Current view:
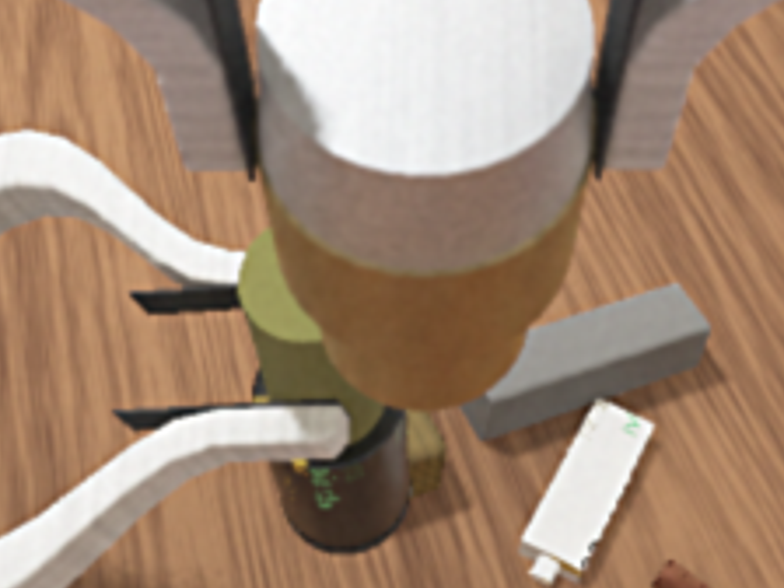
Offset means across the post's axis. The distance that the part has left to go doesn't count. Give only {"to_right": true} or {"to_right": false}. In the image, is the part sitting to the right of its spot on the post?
{"to_right": true}
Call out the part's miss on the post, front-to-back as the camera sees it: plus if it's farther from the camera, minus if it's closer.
-14.0 mm
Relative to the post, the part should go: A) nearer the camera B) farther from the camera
B
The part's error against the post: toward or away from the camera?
Toward
